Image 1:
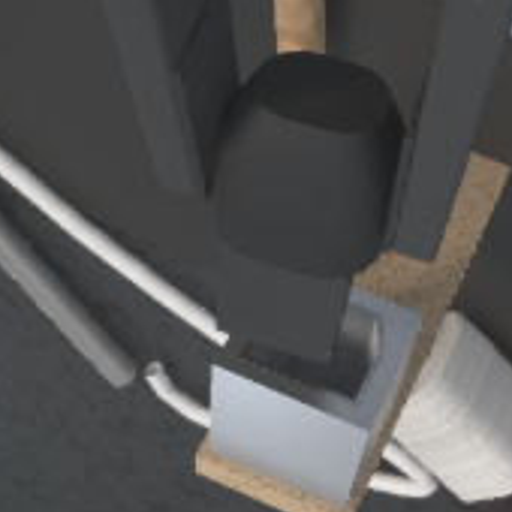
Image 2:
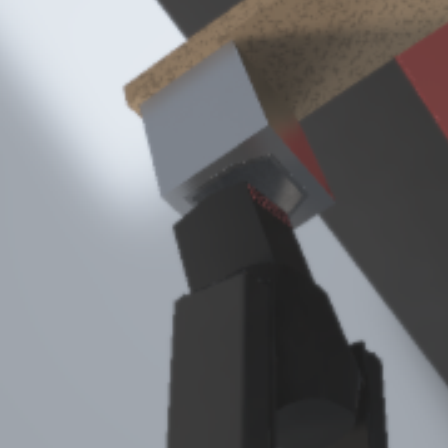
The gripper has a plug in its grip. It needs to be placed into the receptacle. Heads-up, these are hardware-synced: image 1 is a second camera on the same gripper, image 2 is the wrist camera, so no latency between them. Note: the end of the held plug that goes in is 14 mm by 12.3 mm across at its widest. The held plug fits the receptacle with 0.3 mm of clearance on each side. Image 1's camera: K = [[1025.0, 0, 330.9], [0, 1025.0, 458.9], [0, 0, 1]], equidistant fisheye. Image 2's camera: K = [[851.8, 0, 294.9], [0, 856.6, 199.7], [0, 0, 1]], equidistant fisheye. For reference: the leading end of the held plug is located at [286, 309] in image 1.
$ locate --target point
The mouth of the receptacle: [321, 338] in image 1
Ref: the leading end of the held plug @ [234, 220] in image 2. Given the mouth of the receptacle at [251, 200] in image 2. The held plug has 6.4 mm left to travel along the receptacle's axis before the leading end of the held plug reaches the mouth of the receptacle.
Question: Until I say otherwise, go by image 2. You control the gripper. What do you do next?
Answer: Roll the plug 7 degrees clockwise, as seen from its tail end. Shift the plug 3.5 mm to the right and 3.6 mm further from the camera. Then slide it straight in.

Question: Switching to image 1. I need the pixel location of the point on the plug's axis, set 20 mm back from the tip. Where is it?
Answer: [303, 201]

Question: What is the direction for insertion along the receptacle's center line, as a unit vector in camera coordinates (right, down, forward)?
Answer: [-0.12, 0.45, 0.89]

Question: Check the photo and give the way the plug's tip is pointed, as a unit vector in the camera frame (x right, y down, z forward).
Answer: [-0.13, 0.45, 0.88]

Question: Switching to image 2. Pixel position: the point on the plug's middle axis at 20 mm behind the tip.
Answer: [270, 325]

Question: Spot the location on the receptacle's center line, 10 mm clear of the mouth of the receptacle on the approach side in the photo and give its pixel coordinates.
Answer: [268, 245]

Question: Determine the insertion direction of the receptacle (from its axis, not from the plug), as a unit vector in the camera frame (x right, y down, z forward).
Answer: [-0.28, -0.66, 0.70]

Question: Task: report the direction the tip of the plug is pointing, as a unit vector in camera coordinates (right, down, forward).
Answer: [-0.28, -0.66, 0.70]

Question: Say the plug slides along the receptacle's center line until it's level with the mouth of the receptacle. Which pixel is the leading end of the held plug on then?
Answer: [224, 192]

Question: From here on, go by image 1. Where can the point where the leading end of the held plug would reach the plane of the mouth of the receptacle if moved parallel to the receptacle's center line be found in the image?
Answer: [282, 337]
